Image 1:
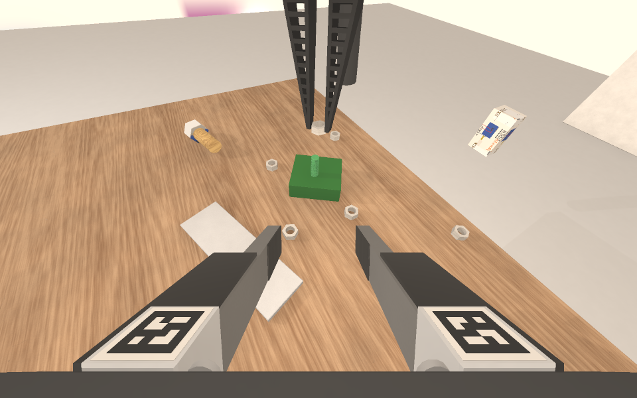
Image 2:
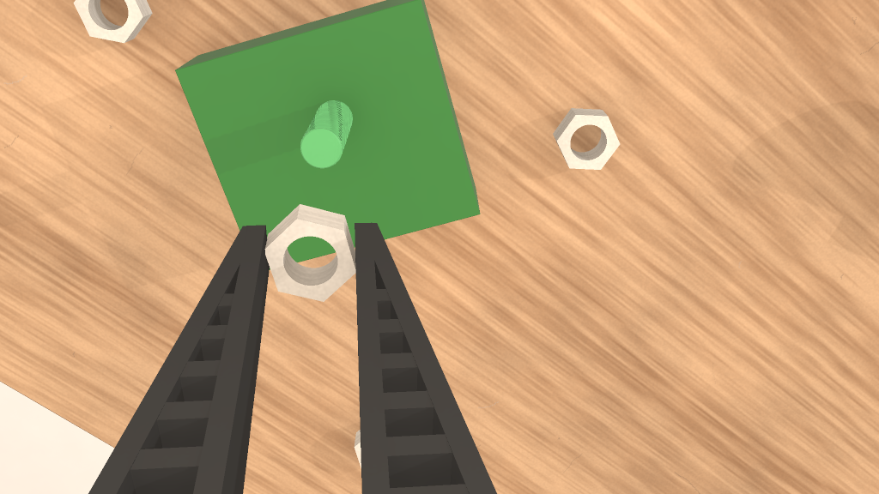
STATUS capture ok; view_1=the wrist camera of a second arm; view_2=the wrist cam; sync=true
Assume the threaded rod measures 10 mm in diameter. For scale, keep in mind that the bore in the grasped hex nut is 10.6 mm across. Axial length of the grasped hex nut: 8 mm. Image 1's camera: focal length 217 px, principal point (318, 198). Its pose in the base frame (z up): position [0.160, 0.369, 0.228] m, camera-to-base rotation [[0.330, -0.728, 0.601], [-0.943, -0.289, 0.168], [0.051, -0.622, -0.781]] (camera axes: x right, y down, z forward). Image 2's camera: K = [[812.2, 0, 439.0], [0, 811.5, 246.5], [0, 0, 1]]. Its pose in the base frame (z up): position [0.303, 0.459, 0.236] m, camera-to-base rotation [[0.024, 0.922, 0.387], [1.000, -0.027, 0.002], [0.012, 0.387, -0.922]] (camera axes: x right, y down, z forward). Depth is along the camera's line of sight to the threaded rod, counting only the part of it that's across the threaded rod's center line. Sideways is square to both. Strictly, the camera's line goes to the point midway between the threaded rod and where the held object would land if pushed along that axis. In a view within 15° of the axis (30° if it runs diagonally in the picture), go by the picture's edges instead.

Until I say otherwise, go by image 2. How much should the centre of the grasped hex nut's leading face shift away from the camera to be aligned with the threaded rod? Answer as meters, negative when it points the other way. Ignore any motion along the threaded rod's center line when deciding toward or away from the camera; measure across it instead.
-0.011
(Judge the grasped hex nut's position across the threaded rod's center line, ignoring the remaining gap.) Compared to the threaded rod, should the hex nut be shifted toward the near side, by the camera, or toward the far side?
Toward the near side, 11 mm.
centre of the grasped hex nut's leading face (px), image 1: (319, 131)
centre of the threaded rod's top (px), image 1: (315, 157)
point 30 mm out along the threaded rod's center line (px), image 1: (316, 136)
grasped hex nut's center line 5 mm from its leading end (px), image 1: (319, 127)
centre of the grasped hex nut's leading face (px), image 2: (312, 244)
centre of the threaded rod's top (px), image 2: (321, 148)
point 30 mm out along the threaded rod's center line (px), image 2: (302, 190)
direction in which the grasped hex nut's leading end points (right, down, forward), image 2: [-0.09, -0.39, 0.92]
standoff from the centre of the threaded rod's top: 0.028 m
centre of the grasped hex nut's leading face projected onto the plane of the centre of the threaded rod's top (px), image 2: (328, 198)
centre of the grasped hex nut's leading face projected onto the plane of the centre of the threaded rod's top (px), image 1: (318, 150)
